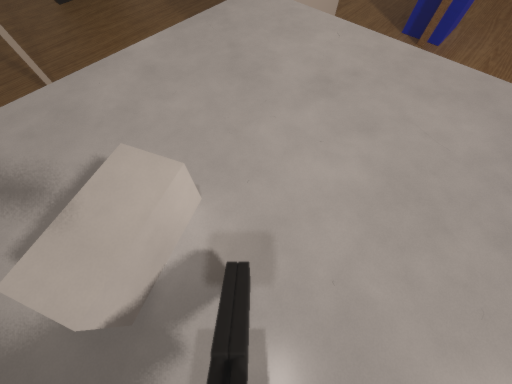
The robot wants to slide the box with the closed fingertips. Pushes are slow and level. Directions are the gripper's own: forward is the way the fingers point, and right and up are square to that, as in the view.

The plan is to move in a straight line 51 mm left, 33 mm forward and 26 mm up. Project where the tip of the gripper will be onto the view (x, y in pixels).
[157, 203]

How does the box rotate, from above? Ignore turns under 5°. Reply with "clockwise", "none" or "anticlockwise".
anticlockwise

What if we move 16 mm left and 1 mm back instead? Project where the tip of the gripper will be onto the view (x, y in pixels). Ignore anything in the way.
[206, 276]

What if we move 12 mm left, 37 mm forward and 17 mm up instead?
[223, 211]
